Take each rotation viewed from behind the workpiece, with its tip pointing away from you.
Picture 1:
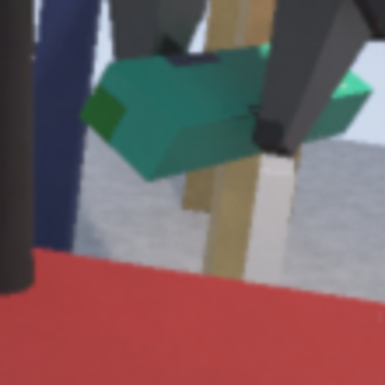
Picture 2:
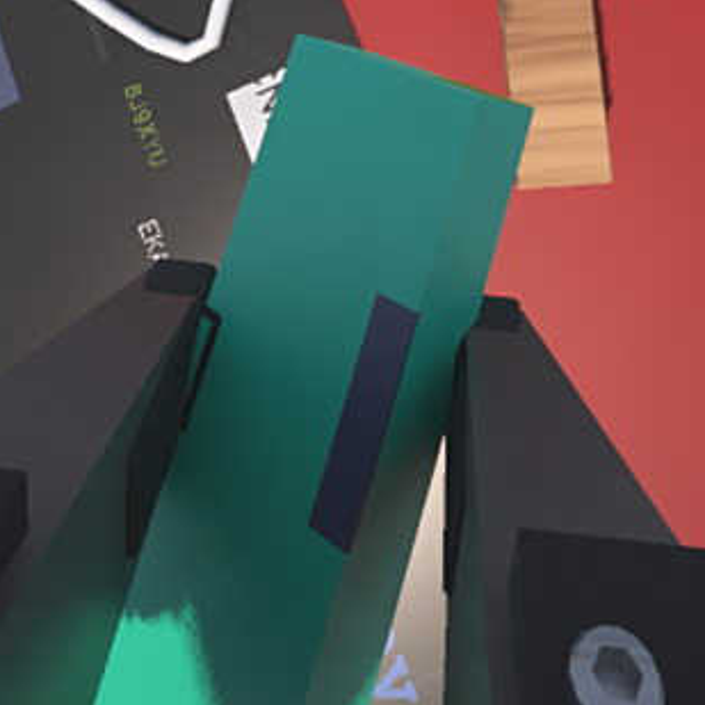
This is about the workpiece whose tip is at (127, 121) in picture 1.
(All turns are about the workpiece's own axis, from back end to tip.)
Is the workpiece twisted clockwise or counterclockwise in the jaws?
Counterclockwise
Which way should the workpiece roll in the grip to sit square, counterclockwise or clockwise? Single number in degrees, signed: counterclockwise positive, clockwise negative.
-29
